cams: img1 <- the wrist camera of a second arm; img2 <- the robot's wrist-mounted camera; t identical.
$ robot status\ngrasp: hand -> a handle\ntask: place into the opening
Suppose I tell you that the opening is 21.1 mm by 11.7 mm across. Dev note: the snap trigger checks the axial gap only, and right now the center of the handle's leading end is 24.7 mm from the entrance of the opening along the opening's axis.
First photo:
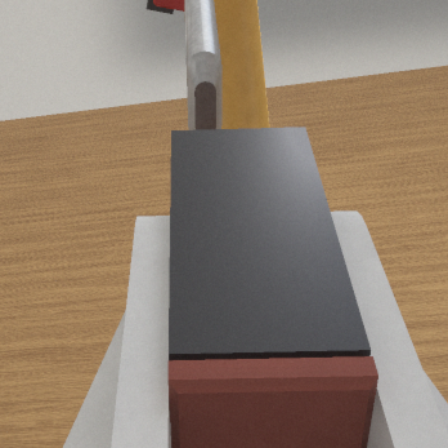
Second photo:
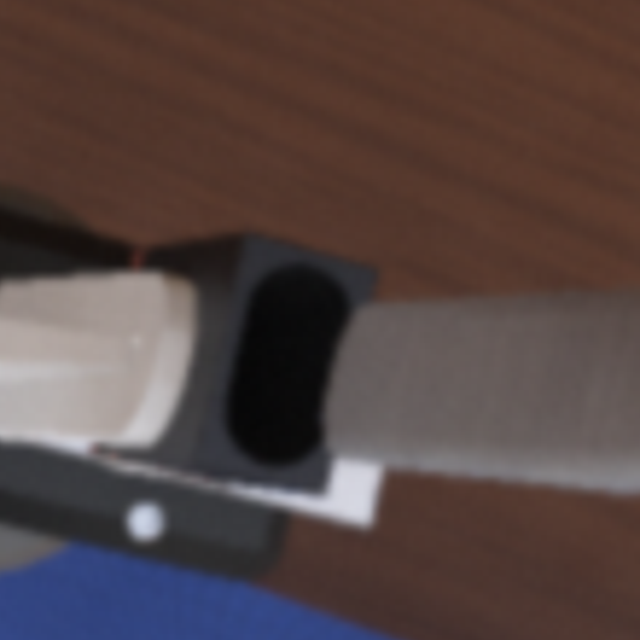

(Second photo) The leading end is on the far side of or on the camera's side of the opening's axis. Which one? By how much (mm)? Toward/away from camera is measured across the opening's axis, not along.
3.5 mm to the camera's side
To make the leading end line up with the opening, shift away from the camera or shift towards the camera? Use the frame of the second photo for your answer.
away
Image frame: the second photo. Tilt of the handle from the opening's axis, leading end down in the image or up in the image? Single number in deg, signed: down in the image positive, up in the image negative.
-0.2
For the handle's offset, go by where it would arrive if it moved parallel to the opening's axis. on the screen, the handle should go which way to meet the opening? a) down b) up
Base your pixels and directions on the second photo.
b
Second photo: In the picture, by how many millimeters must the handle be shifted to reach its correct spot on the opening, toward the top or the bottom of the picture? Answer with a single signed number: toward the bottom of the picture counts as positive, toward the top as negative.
-1.7 mm
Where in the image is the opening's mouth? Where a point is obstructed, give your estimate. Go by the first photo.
(236, 217)
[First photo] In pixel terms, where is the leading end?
(205, 109)
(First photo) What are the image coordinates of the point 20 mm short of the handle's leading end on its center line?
(201, 55)
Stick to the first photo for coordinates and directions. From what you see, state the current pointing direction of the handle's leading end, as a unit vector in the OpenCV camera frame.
[-0.01, 0.57, -0.82]
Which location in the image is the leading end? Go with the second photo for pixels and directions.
(347, 382)
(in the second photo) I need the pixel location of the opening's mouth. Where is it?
(288, 365)
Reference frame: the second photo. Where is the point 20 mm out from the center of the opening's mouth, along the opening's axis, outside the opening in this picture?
(363, 364)
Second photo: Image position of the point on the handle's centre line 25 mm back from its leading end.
(460, 385)
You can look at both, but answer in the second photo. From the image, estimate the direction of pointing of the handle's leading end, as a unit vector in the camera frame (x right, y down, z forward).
[-0.26, -0.01, 0.97]
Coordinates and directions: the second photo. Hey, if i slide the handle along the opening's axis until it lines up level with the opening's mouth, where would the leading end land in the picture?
(256, 381)
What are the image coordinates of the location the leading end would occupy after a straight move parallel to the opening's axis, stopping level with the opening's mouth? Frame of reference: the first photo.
(211, 201)
